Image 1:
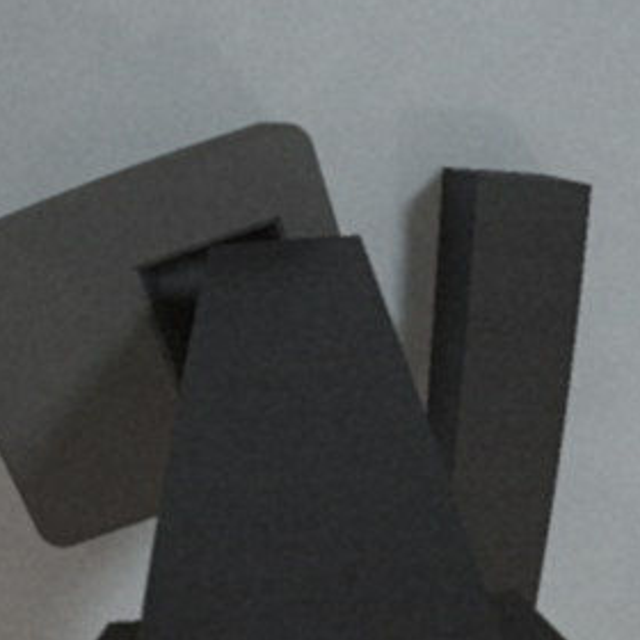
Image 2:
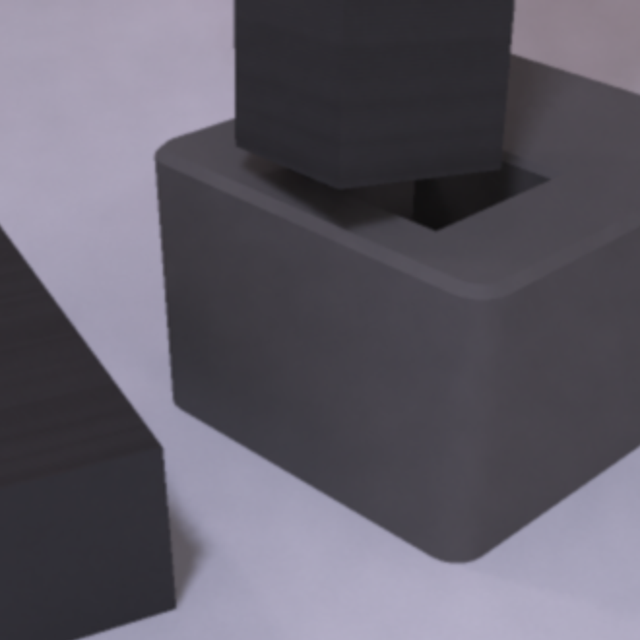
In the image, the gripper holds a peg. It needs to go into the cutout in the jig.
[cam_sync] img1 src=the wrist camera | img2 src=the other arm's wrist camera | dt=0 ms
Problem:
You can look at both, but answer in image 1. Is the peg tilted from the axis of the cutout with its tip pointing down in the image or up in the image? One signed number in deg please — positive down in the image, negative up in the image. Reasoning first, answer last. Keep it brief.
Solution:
Tip at (290, 308)
50 mm back along its center line: (301, 459)
If it were straight, that would be at (341, 404)
The difference has a component of 55.0 px down in the image
At about 8.1 px/mm, that's 55.0 / 8.1 = 6.8 mm
Its back end leans asin(6.8 / 50) = 8° that way, so its tip points up in the image
Answer: -8
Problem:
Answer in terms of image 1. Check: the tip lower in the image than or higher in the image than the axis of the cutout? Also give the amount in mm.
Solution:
1.2 mm higher
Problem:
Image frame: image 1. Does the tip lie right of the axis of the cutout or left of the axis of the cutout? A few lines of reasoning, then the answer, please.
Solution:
Tip at (290, 308), cutout at (229, 313)
Gap along the axis ≈ 3.9 mm
Pushed straight in, it lands at (287, 304)
Its miss has a component of 58.1 px right
Scale that way ≈ 5.81 px/mm
Offset = 58.1 / 5.81 = 10.0 mm
Answer: right
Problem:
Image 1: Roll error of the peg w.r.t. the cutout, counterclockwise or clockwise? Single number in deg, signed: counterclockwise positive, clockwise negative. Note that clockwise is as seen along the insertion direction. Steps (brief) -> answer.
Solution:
Across its tip, its midline runs from (217, 315) to (363, 303)
Matched to the cutout, that would run from (221, 329) to (360, 288)
So it's rolled about 13° clockwise
Answer: -13
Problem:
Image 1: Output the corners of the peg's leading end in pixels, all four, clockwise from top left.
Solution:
(209, 245), (360, 234), (365, 369), (225, 380)
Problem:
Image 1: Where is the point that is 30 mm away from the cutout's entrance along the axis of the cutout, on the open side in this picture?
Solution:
(240, 360)
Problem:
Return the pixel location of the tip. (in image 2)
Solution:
(366, 157)
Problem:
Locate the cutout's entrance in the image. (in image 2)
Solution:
(425, 170)
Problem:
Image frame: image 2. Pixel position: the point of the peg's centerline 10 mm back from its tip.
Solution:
(369, 75)
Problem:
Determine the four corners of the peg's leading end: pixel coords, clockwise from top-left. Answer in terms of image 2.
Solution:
(235, 146), (389, 131), (500, 169), (338, 189)
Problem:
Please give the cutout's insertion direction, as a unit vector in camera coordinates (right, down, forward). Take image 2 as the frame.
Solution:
[-0.04, 0.78, 0.63]
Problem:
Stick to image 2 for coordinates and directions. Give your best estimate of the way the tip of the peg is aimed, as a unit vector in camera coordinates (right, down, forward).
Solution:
[-0.05, 0.87, 0.49]
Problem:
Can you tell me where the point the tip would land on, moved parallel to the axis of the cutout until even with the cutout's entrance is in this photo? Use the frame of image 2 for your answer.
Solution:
(365, 187)
